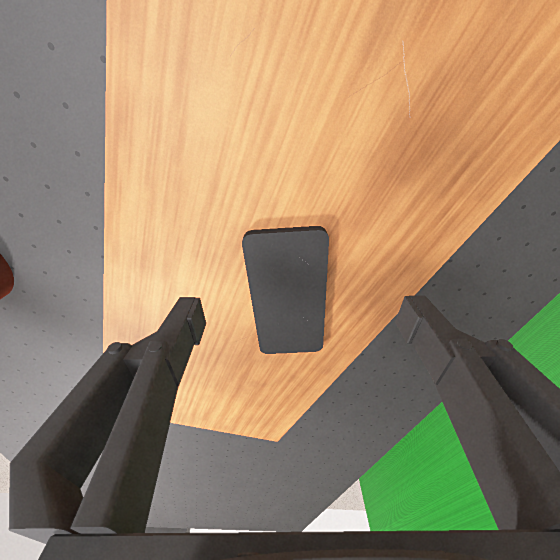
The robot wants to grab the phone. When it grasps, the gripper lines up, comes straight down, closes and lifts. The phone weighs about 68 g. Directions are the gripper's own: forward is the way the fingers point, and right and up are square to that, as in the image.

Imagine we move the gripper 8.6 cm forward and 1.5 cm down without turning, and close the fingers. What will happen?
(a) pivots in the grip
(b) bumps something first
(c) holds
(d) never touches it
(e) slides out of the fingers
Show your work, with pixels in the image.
Open fingertips: (232, 254) and (351, 253)
Their height above the table: 0.5 cm
Way in: clear.
The fingers overlap it by 0.4 cm from their tips.
Width at the pads: 6.9 cm
Once gripped, the pads press on it head-on.
Weight: about 68 g
Center of mass: (288, 300), 5.1 cm horizontally from the middle of where it's gripped
The pads can hold that.
Answer: c

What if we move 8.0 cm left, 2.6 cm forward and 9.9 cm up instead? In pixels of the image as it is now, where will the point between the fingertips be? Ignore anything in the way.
(85, 58)

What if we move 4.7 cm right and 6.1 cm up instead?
(440, 182)

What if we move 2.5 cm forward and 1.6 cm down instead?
(297, 301)

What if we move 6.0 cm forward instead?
(294, 252)
